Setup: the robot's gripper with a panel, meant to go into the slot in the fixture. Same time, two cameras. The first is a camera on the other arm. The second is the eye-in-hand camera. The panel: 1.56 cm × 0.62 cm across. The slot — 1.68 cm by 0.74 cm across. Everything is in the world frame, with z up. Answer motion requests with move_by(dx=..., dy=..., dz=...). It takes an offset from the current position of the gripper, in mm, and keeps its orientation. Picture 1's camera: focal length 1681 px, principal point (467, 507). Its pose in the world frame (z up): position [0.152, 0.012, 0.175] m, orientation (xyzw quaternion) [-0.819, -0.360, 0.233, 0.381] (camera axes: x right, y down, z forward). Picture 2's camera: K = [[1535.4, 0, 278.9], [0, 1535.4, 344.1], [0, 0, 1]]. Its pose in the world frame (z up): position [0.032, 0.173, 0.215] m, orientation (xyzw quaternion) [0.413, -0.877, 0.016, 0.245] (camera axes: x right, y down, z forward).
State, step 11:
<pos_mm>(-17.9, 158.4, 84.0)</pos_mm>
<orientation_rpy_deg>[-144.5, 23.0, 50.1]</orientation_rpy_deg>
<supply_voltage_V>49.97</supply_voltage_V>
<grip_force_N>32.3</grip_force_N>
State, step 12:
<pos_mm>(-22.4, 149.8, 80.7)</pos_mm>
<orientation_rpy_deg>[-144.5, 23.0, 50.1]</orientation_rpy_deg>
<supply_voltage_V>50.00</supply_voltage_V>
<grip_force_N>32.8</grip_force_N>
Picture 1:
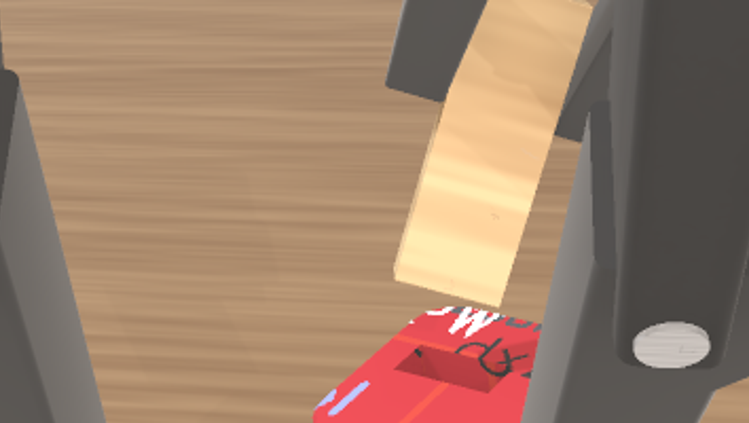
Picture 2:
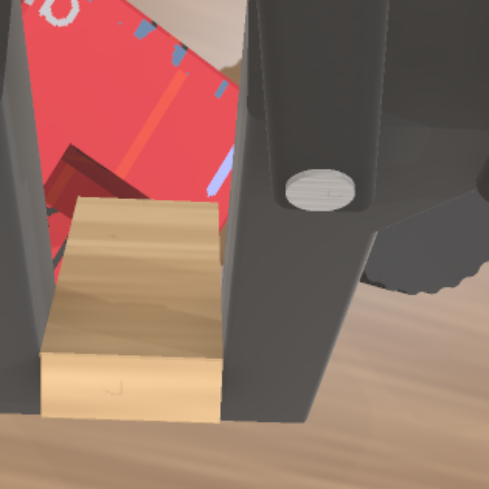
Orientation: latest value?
[-144.5, 23.0, 50.1]

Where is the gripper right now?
(-22.4, 149.8, 80.7)

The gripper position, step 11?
(-17.9, 158.4, 84.0)

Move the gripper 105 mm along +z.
move_by(dx=0.0, dy=0.0, dz=105.0)

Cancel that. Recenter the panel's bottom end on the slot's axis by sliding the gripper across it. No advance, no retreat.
move_by(dx=0.3, dy=-0.7, dz=0.0)
